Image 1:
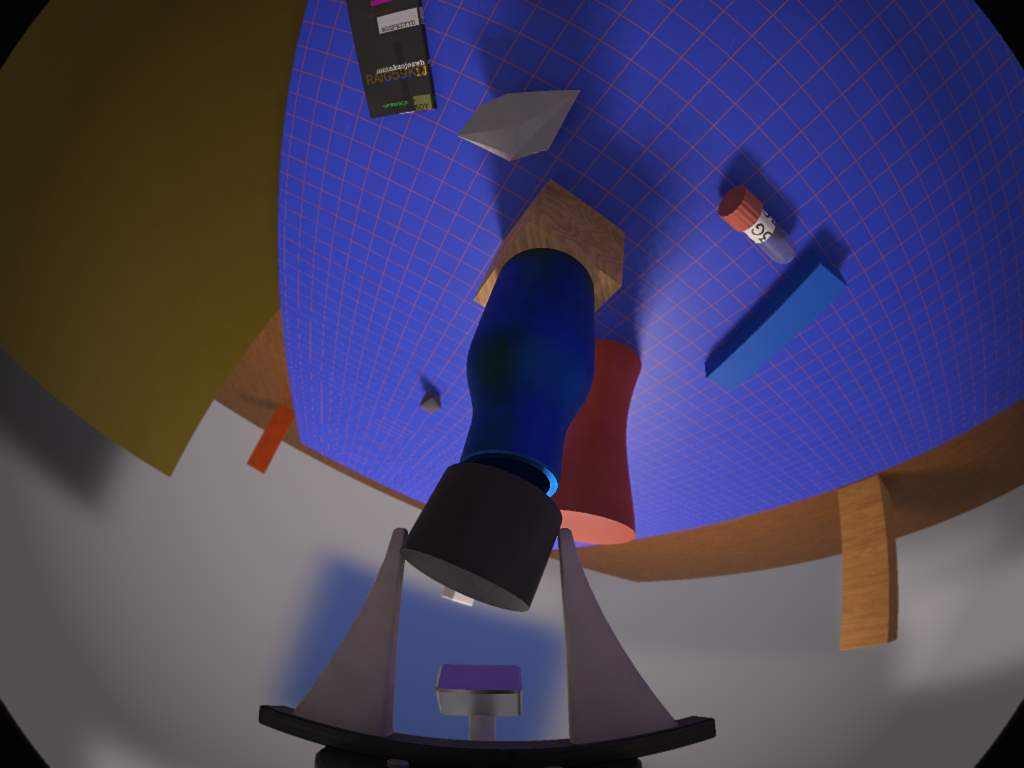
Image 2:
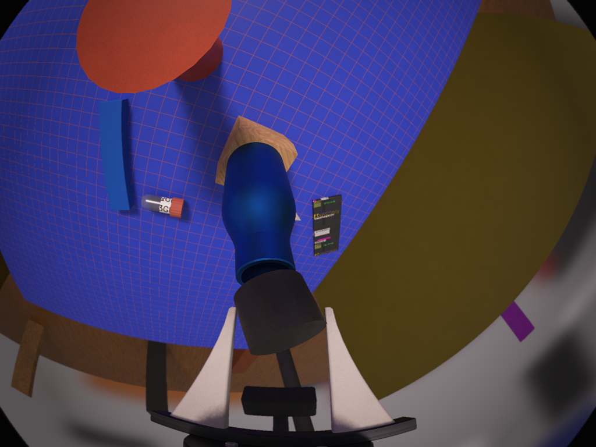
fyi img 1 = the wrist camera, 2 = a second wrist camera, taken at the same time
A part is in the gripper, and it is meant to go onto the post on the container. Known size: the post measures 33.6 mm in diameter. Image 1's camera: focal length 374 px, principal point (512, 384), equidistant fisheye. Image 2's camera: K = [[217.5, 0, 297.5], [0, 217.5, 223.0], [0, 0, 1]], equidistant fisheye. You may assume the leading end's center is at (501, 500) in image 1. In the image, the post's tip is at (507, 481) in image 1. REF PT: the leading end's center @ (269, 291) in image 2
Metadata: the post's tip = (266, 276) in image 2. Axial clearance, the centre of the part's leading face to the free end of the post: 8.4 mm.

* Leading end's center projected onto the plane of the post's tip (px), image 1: (506, 477)

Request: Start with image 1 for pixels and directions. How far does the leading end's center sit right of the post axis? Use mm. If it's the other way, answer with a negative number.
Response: -1
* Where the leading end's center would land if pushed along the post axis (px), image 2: (267, 278)
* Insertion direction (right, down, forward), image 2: [-0.19, -0.70, 0.69]
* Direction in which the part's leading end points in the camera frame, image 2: [-0.39, -0.66, 0.65]

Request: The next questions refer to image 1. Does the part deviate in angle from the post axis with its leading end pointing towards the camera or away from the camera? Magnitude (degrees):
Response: Towards, 1 degree
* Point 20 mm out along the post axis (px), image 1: (496, 537)

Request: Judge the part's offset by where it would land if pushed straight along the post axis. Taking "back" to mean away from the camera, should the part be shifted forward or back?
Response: back
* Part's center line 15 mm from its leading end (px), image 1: (482, 542)

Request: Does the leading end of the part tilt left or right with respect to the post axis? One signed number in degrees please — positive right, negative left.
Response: +12

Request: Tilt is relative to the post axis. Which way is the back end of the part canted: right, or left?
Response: It's canted left.
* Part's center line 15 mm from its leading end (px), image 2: (279, 315)
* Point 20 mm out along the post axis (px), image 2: (270, 310)
